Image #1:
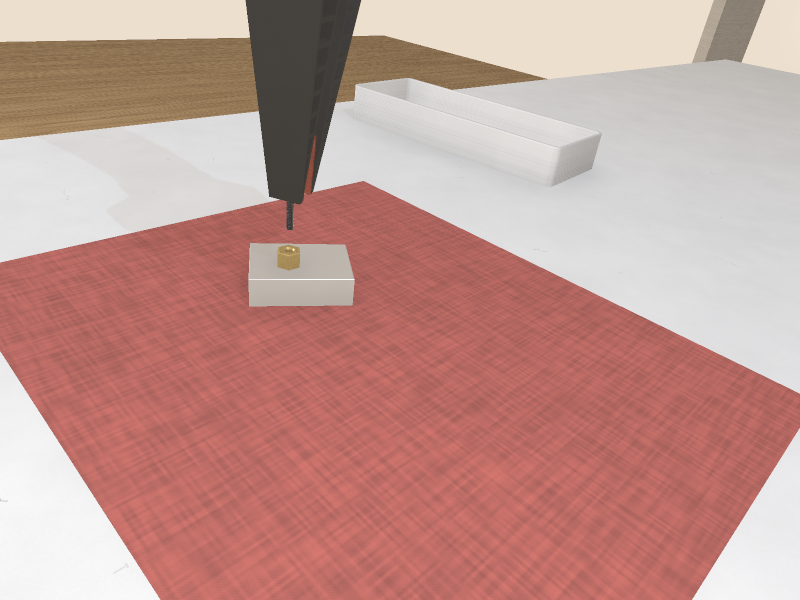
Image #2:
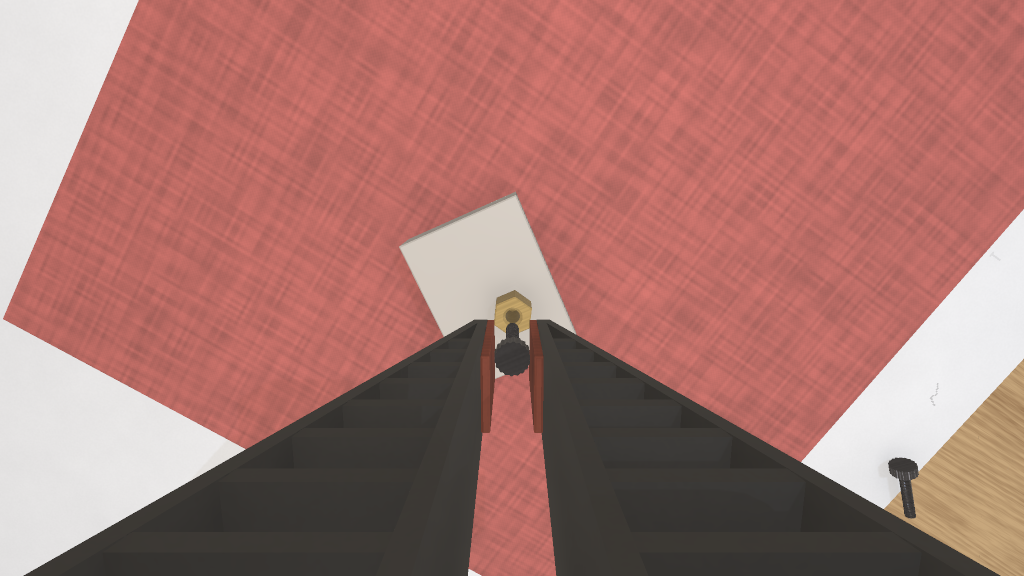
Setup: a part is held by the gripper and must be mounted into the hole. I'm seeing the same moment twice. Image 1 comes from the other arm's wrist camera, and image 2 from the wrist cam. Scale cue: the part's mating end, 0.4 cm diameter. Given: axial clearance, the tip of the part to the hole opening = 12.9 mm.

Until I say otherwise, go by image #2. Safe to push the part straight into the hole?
Yes. It's lined up and straight, so slide it straight in.
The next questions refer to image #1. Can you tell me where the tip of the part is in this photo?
x=289, y=228
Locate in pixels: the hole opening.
x=288, y=249
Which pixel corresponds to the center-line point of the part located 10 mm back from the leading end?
x=290, y=211
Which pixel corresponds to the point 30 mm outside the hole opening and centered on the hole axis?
x=289, y=199
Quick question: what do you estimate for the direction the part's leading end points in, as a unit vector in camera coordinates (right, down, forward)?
[-0.11, 0.85, 0.52]
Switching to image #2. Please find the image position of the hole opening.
x=512, y=317
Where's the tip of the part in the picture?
x=512, y=328
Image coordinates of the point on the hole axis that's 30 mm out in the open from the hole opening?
x=512, y=349
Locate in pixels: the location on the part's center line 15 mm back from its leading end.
x=512, y=345
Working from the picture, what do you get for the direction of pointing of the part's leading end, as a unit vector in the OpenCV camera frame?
[0.00, -0.24, 0.97]
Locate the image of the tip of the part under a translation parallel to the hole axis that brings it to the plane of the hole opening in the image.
x=512, y=316
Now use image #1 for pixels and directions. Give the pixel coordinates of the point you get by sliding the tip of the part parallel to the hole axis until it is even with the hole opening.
x=289, y=249
